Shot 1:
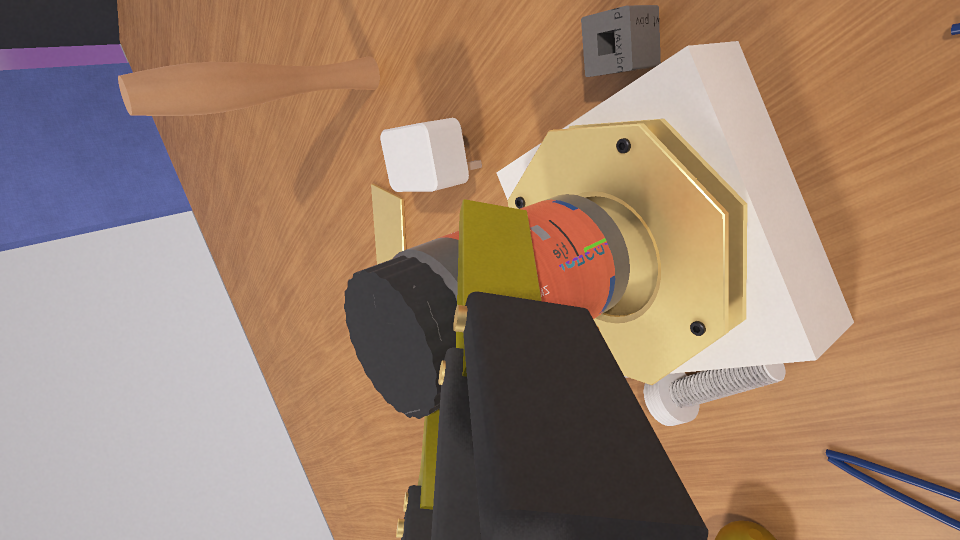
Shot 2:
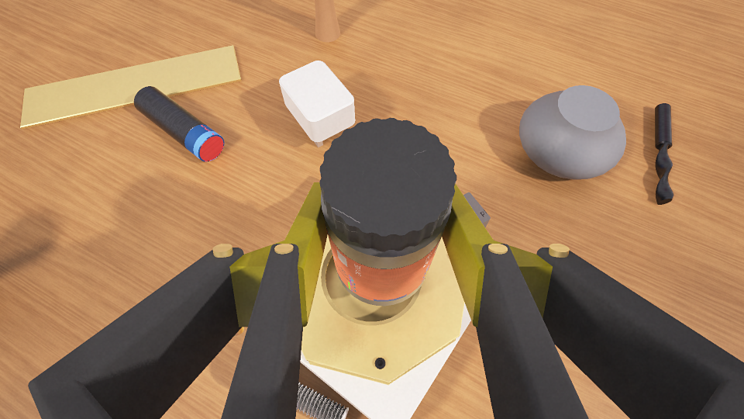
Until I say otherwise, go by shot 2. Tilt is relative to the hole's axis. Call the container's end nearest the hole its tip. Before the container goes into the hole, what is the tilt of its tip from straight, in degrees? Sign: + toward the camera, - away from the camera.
-2°
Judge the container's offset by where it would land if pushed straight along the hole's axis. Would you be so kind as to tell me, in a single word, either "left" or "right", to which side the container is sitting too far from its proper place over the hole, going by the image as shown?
right
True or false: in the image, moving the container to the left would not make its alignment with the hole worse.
True
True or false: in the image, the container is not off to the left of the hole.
True
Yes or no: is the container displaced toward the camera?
No
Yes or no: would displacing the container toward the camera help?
Yes
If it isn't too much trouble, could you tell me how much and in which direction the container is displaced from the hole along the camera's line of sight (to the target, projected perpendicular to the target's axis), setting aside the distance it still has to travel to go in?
2.4 mm away from the camera
